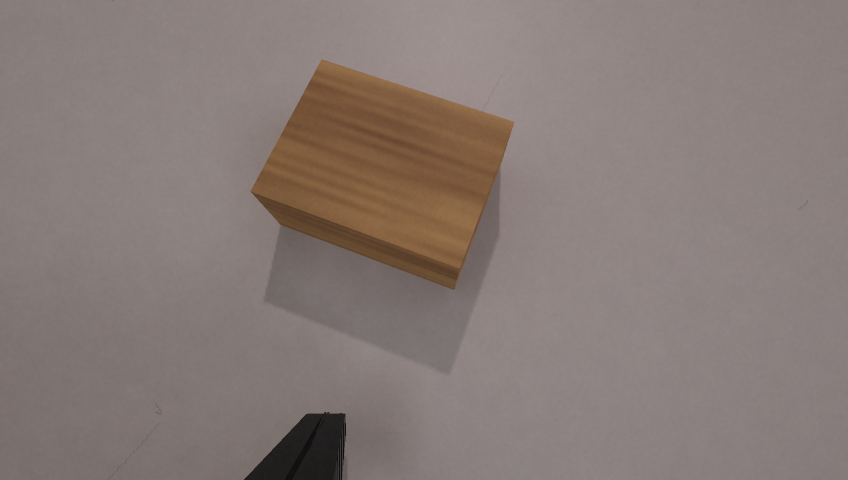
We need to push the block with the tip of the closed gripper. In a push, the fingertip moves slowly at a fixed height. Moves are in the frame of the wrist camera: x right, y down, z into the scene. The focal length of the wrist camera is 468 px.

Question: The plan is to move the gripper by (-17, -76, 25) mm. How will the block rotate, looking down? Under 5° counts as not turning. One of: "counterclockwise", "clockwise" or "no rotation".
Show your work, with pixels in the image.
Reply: The push goes from (327, 419) to (291, 168).
In the image, it goes mostly up.
The center of mass is at (389, 177).
The push's line passes left of the center of mass.
Pushing up, left of the center of mass, turns it clockwise.
Answer: clockwise

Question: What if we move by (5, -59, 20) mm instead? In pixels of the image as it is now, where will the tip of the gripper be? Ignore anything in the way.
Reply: (356, 218)

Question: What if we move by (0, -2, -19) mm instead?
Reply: (311, 439)

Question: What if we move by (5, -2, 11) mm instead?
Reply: (351, 398)

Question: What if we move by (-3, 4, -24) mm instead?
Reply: (294, 475)
